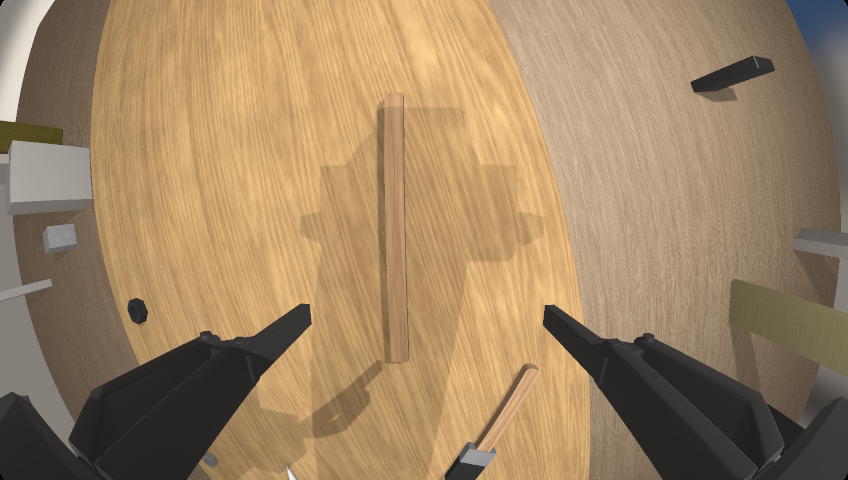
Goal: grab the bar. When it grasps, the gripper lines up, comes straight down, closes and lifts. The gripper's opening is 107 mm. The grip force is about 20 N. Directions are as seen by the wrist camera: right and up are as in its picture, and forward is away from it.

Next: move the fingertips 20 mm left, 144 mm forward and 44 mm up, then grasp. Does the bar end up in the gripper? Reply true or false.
true
